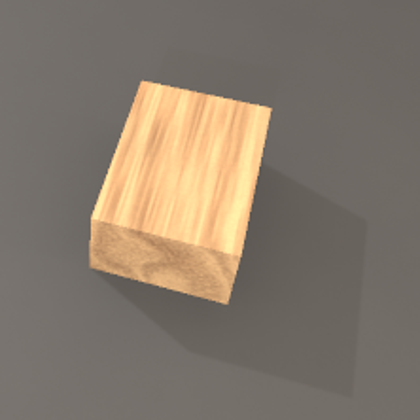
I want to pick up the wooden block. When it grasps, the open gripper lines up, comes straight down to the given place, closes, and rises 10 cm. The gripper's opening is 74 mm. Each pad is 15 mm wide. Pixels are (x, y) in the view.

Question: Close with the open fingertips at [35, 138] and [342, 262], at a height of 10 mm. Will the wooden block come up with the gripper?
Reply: Yes.
